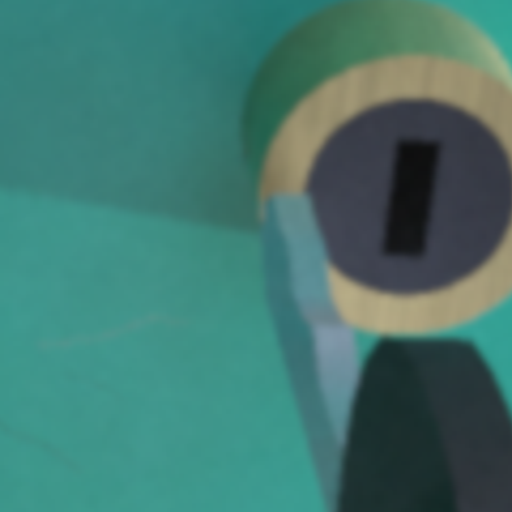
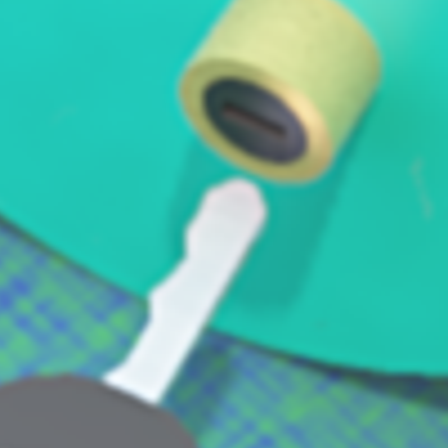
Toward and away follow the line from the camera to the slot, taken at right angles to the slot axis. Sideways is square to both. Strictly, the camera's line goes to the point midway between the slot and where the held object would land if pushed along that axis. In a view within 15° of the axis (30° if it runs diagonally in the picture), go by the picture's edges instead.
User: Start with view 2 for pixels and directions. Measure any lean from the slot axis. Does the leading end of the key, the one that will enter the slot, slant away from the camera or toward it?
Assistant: away
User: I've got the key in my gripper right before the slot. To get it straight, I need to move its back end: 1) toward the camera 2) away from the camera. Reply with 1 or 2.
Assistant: 2
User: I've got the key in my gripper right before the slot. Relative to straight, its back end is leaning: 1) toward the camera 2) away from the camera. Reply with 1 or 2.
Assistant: 1
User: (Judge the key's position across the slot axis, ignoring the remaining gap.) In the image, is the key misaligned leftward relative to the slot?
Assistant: No
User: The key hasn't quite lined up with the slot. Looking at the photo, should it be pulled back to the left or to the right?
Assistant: It should be pulled back to the left.
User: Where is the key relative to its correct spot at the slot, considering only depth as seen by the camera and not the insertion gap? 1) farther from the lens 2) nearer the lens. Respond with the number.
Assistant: 1
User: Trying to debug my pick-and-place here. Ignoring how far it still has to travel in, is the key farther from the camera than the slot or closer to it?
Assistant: Farther
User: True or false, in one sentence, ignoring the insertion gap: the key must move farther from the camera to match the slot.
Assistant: False, it must not move farther from the camera.
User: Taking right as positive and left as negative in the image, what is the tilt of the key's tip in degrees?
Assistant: -2°
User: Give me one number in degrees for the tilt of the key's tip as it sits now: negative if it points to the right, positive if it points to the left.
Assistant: +2°
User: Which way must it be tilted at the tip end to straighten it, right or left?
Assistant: right
